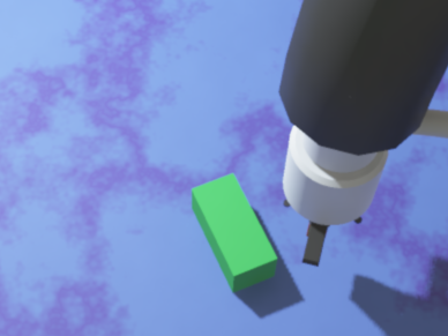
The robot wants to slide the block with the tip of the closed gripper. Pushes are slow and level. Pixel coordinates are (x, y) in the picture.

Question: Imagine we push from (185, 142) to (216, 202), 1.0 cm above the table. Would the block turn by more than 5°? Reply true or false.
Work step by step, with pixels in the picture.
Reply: In the picture, it goes mostly down.
The center of mass is at (232, 232).
The push's line passes through the center of mass.
Pushing down, through the center of mass, slides it with almost no turn.
Answer: false
